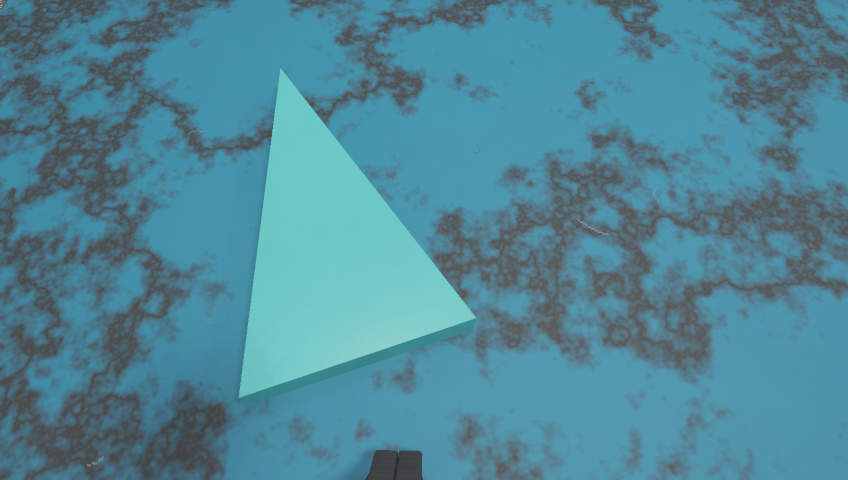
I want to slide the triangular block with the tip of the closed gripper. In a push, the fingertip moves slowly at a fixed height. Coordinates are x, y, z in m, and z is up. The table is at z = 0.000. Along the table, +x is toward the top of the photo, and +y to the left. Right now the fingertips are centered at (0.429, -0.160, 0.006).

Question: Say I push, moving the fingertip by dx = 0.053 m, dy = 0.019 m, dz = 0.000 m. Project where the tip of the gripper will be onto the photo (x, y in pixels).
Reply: (345, 293)

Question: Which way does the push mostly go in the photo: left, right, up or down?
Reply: up

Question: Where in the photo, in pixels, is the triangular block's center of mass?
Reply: (332, 248)

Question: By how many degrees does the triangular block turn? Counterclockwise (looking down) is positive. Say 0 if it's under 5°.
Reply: 0
